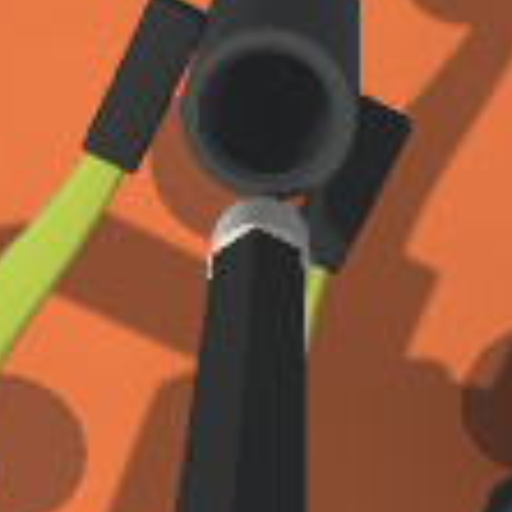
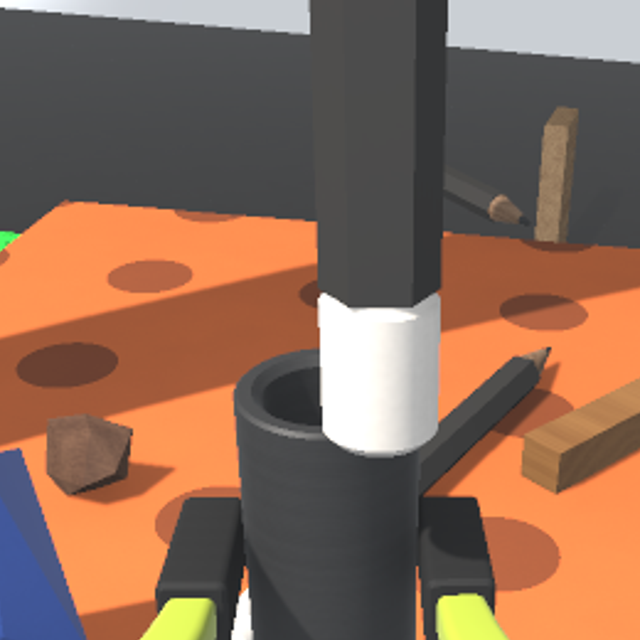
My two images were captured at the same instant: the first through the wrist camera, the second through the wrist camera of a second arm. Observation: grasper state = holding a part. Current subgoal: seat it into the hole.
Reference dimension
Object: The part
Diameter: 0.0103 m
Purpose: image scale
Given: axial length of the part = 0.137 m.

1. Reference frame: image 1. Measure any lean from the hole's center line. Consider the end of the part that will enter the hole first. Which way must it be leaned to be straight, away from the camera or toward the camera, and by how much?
Toward the camera, 4°
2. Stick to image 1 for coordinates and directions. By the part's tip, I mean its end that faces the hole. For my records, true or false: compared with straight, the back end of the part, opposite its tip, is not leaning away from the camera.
True
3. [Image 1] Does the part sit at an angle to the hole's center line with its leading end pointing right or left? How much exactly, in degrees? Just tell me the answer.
Left, 1 deg
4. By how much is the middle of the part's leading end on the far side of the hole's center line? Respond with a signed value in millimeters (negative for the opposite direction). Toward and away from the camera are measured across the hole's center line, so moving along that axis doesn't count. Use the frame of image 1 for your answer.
13.2
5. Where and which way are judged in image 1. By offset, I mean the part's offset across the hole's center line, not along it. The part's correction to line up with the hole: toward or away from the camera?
Toward
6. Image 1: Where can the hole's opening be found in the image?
(269, 116)
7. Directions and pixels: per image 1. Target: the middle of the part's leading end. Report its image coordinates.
(261, 242)
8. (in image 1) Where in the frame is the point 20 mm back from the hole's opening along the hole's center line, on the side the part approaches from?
(260, 169)
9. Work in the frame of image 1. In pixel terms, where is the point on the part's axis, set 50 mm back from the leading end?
(251, 387)
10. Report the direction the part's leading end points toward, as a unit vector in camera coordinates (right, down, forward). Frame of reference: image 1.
[-0.07, -0.41, 0.91]
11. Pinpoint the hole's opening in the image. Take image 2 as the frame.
(327, 388)
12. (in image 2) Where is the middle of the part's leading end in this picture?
(380, 435)
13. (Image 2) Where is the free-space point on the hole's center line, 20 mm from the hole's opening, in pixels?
(321, 190)
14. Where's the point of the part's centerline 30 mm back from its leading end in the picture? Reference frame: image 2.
(379, 86)
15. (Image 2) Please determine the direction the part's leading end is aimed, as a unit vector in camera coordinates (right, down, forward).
[-0.01, 0.87, 0.49]
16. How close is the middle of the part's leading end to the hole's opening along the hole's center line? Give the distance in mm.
1.8 mm
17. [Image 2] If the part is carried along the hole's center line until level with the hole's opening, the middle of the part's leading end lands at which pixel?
(380, 452)
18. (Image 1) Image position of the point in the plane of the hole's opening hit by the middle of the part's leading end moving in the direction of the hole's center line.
(262, 237)
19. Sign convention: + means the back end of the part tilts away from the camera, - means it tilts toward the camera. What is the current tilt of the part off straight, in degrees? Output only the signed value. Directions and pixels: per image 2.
+4
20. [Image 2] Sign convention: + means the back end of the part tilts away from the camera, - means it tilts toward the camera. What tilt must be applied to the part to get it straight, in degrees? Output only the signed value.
-4
